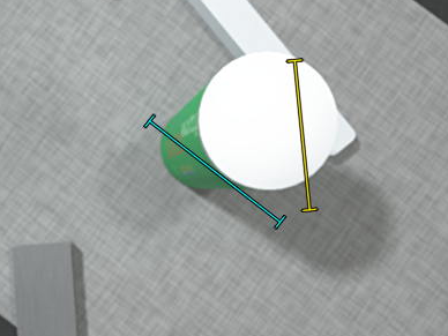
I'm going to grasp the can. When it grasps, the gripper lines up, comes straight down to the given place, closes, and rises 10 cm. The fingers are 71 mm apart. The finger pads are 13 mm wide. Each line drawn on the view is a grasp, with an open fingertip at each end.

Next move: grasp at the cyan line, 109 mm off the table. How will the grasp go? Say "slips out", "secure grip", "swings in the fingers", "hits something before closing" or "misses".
slips out
